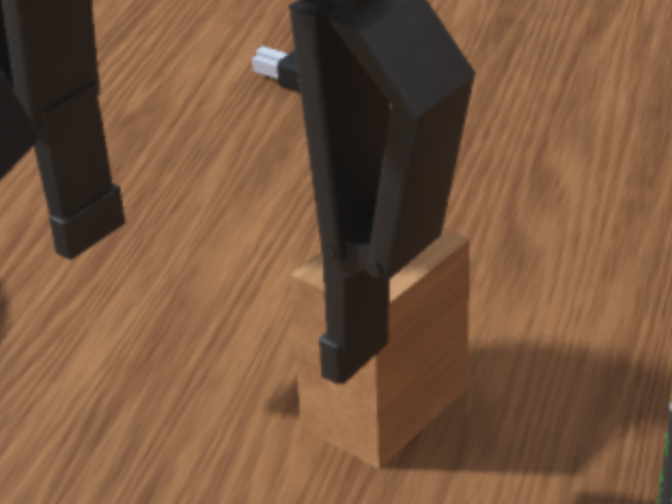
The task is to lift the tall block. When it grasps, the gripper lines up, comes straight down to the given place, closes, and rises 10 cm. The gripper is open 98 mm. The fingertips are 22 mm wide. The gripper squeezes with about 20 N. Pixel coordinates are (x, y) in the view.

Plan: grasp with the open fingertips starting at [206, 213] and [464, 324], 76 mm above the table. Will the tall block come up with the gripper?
No
